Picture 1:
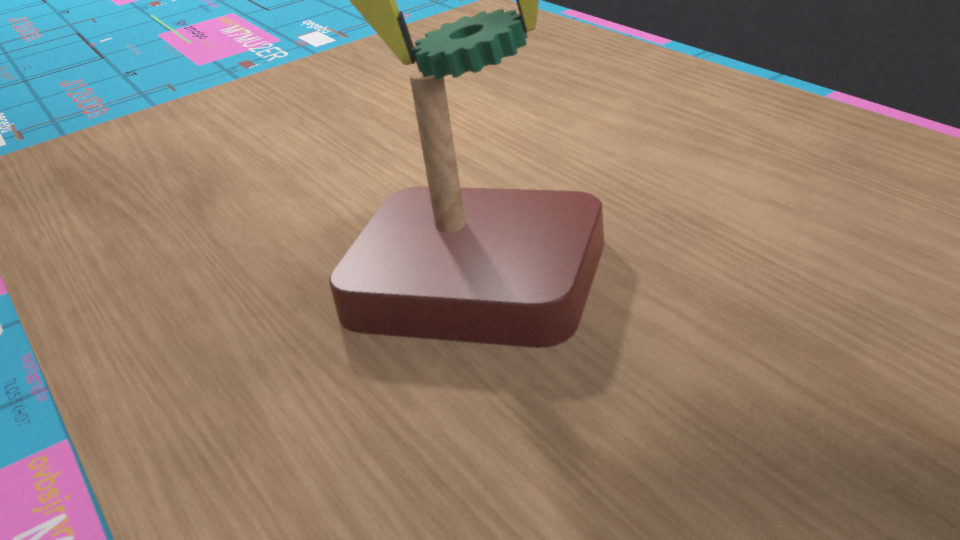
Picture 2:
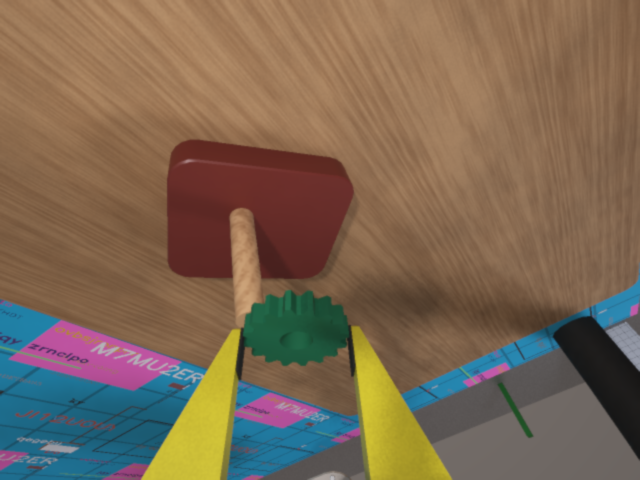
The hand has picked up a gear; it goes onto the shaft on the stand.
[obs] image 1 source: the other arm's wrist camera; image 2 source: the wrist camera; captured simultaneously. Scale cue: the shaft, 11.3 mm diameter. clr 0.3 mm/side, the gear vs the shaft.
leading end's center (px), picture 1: [473, 54]
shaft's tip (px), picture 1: [426, 72]
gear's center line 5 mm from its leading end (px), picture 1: [468, 40]
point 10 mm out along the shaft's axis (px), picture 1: [421, 43]
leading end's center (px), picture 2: [296, 321]
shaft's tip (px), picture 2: [250, 320]
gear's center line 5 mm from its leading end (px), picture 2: [296, 333]
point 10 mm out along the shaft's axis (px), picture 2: [253, 344]
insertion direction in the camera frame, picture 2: [-0.21, -0.69, 0.69]
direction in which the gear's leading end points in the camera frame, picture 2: [-0.04, -0.69, 0.72]
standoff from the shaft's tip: 4 mm
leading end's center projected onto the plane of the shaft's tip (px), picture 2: [294, 311]
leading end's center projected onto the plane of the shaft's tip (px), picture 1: [474, 66]

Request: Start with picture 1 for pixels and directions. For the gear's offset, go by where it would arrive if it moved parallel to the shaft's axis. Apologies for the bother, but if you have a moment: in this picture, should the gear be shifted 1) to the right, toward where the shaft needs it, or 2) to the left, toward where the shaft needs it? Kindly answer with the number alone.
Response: 2

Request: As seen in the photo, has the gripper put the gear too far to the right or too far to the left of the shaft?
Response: It has put it too far to the right.

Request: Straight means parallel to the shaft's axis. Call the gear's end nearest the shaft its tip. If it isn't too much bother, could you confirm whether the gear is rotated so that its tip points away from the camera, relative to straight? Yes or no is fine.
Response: No

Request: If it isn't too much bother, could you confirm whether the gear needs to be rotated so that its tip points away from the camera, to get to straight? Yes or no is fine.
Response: Yes

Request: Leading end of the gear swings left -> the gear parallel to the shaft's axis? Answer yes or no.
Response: yes

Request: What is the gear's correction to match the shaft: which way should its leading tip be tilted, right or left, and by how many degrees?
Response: Left, 9 degrees
